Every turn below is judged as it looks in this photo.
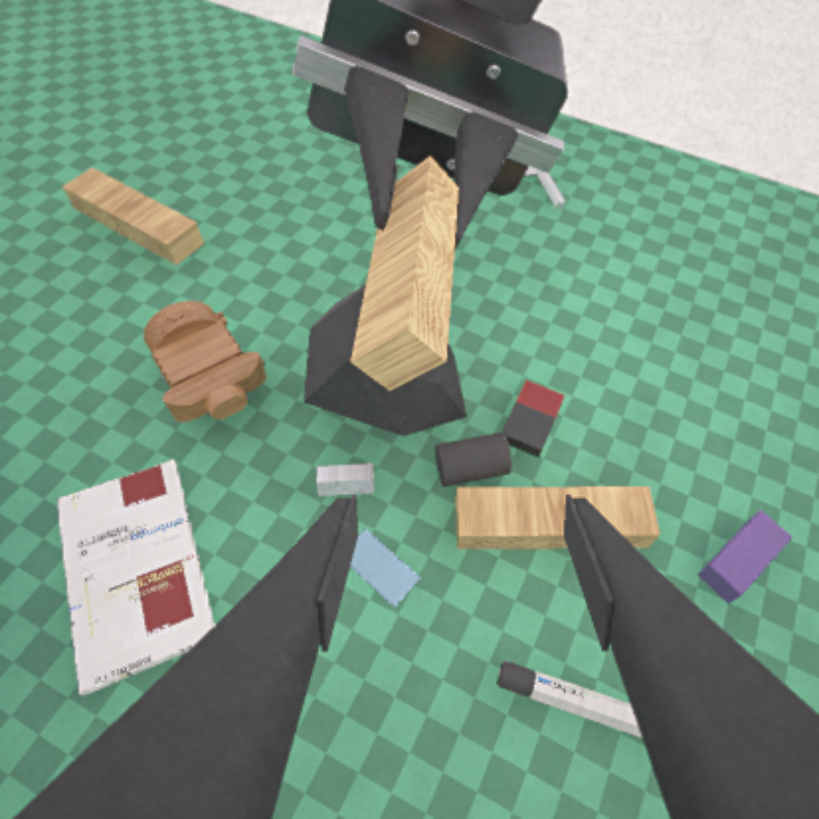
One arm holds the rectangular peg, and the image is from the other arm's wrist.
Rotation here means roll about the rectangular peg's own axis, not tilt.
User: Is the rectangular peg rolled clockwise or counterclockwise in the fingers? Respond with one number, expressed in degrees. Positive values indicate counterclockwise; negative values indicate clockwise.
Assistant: -29.4
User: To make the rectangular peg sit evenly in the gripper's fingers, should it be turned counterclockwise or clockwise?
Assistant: Counterclockwise
